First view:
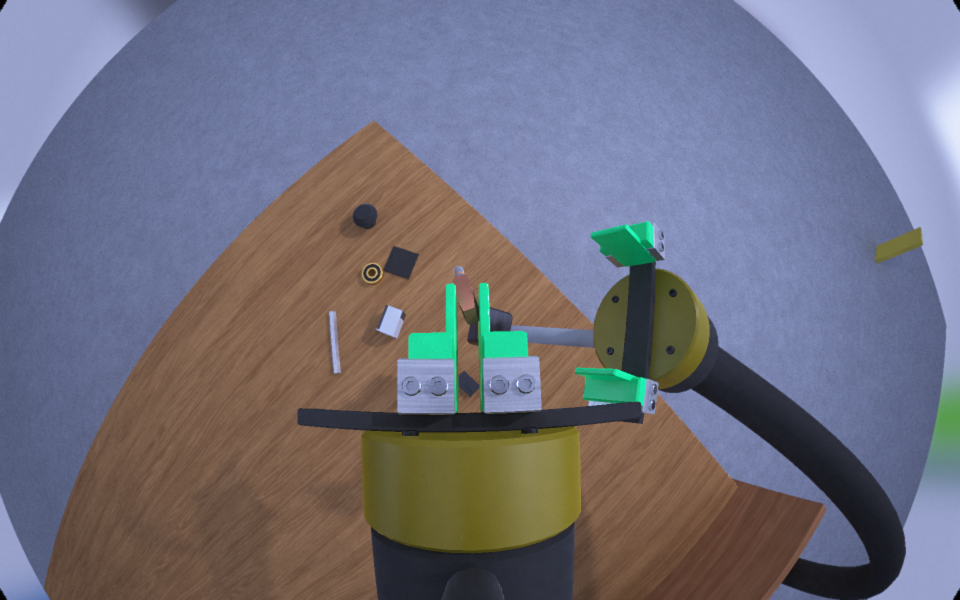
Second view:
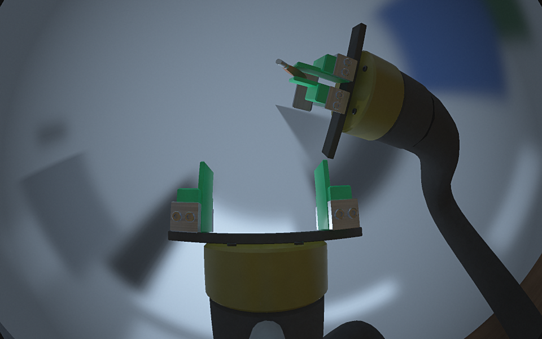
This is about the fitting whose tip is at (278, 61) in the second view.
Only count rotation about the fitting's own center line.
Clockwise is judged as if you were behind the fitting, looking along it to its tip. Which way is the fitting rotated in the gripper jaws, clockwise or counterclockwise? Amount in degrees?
counterclockwise, 16 degrees
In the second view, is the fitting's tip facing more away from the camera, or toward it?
toward
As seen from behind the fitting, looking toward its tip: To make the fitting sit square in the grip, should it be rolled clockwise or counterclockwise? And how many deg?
clockwise, 16 degrees
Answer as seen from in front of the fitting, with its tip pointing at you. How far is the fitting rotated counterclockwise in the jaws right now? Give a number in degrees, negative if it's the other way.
-16
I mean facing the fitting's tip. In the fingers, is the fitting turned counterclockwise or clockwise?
clockwise
